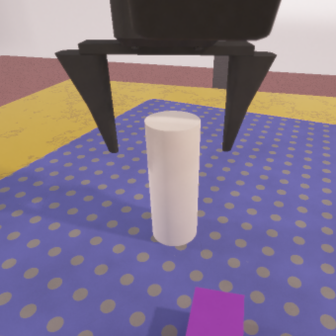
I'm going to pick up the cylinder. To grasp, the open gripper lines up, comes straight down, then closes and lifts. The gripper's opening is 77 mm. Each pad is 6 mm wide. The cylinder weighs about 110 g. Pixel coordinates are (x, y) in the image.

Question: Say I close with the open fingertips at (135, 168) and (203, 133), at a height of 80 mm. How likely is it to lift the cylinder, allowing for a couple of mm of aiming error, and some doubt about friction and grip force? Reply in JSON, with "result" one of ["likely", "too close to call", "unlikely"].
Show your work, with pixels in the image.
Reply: Way in: clear.
The fingers overlap it by 24 mm from their tips.
Width at the pads: 39 mm
Once gripped, the pads press on it head-on.
Weight: about 110 g
Center of mass: (173, 181), 2 mm horizontally from the middle of where it's gripped
The pads can hold that.
Answer: {"result": "likely"}
